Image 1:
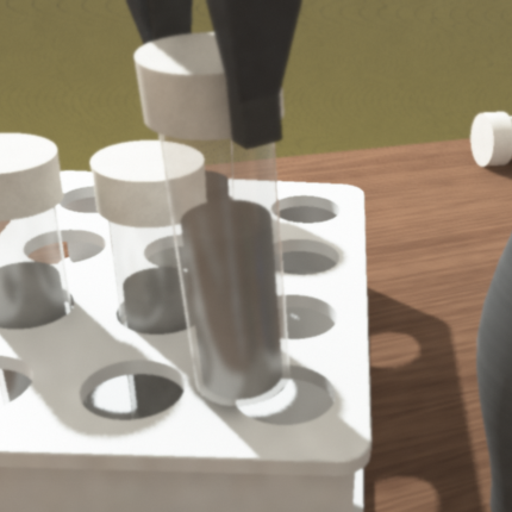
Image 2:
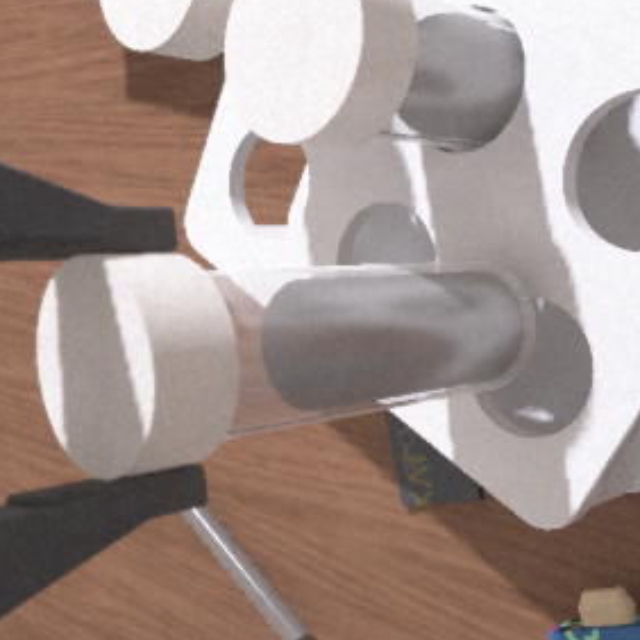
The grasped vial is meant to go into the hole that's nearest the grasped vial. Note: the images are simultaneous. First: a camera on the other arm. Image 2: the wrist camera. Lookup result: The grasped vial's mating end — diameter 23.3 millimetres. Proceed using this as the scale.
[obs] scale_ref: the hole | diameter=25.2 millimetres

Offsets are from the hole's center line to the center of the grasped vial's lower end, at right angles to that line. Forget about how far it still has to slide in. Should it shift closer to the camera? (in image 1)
Yes
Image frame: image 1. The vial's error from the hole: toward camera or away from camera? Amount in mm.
Away from camera, 3.5 mm.
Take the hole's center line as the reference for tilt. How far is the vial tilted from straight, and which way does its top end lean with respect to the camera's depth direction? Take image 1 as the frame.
2 degrees, top end toward the camera
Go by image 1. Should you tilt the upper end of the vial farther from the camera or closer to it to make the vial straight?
farther
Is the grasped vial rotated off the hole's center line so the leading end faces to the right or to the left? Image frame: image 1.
Right
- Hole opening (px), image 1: (285, 393)
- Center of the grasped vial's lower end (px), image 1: (243, 379)
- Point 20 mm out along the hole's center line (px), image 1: (285, 325)
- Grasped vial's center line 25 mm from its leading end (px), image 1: (234, 294)
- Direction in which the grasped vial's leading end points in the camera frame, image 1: [-0.01, 0.82, 0.57]
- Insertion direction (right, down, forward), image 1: [-0.06, 0.84, 0.54]
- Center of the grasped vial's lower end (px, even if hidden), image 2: (483, 326)
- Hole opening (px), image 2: (527, 368)
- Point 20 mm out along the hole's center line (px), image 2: (464, 380)
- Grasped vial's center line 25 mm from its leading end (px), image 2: (391, 336)
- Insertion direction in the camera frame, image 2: [0.69, -0.14, 0.71]
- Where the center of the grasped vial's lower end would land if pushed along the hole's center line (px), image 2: (489, 325)
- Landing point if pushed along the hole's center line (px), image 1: (243, 386)
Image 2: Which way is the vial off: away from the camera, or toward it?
away
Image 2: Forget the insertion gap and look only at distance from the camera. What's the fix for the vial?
Move it toward the camera.
